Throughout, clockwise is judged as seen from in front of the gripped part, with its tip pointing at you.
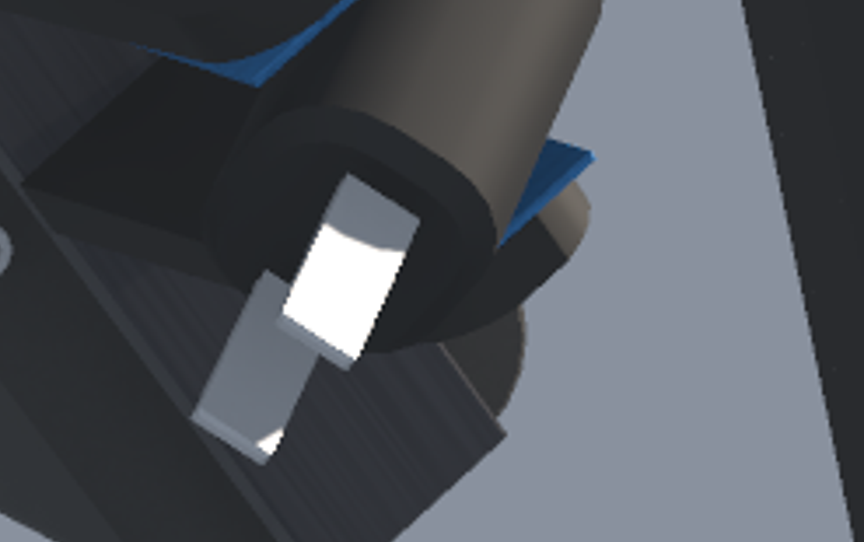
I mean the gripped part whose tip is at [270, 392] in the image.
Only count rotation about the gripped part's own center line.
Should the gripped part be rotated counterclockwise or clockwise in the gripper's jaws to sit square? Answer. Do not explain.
Clockwise
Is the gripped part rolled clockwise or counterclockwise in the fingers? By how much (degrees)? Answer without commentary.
Counterclockwise, 26.9°
